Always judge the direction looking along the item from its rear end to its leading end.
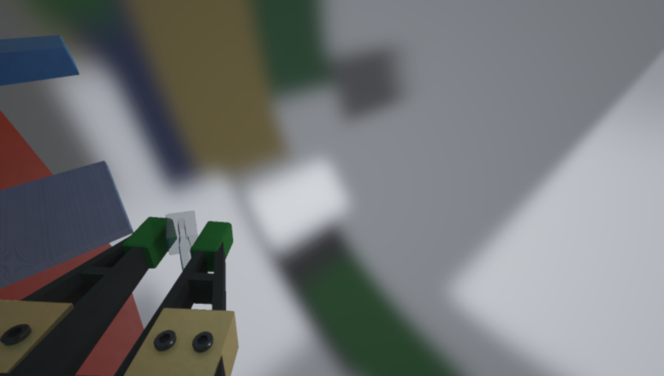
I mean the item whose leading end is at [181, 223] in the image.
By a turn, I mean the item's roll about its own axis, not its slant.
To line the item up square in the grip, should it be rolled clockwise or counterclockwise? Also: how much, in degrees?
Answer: Counterclockwise, 25°
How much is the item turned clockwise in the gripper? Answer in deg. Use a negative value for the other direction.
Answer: 25
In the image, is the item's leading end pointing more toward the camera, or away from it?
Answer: Toward
